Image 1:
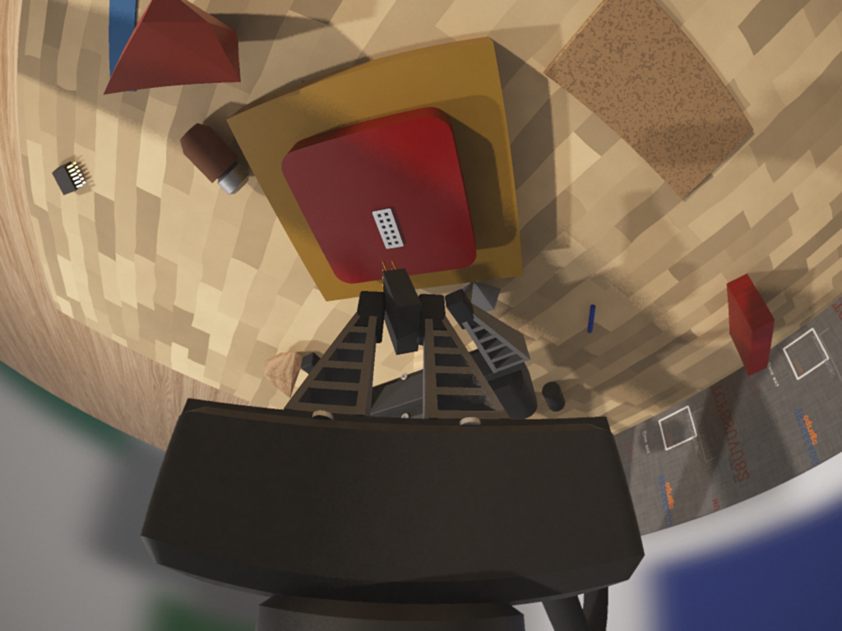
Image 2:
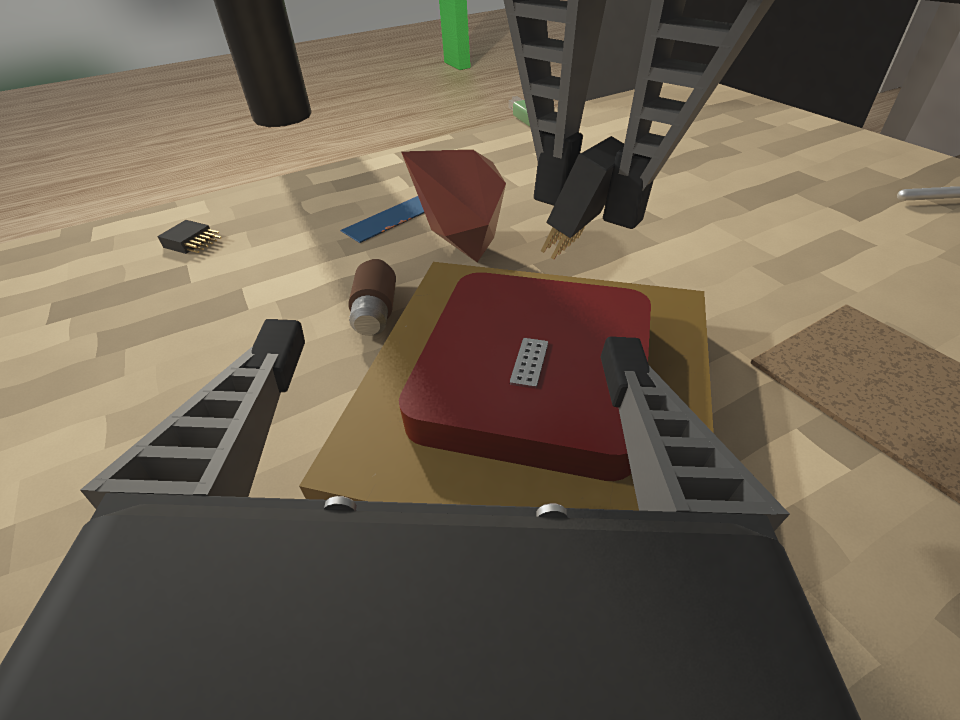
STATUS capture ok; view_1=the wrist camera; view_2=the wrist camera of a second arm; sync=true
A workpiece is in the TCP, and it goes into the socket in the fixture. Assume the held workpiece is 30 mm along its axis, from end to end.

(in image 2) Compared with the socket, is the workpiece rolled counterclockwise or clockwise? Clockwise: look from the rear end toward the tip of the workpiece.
Clockwise
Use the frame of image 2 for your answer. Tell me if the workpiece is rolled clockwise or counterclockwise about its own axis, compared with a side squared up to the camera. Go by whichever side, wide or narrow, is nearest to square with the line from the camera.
Clockwise
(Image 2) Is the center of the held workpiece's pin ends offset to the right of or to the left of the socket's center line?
Right
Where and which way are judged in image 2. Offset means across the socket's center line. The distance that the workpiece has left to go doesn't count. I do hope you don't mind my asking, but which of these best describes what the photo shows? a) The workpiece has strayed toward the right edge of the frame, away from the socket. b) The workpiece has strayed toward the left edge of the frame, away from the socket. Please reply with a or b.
a
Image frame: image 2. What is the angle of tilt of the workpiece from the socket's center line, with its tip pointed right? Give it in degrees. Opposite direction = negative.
-21
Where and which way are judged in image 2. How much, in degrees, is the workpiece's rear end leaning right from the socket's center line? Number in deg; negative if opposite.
+21
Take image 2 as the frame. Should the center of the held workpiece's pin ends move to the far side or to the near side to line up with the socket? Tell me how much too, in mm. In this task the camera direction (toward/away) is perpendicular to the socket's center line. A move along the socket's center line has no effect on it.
5.0 mm to the near side
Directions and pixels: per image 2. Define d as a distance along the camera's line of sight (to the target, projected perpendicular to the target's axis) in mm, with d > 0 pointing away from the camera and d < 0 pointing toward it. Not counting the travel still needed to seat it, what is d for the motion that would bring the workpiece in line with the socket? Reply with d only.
-5.0
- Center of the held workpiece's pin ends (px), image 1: [388, 279]
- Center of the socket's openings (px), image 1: [388, 229]
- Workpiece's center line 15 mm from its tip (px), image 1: [397, 303]
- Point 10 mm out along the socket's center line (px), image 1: [385, 242]
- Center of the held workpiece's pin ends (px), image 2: [560, 244]
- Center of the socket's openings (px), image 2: [529, 360]
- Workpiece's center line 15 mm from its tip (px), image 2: [583, 200]
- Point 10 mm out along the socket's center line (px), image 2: [530, 339]
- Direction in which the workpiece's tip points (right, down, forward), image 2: [-0.31, 0.64, 0.70]
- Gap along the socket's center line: 43.4 mm
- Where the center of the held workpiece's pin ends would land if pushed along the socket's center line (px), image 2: [553, 352]
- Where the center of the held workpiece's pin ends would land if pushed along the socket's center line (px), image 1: [399, 216]
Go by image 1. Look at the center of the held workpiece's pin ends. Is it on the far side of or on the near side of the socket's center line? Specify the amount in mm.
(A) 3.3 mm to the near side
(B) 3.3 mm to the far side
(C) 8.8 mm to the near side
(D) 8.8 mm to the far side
C
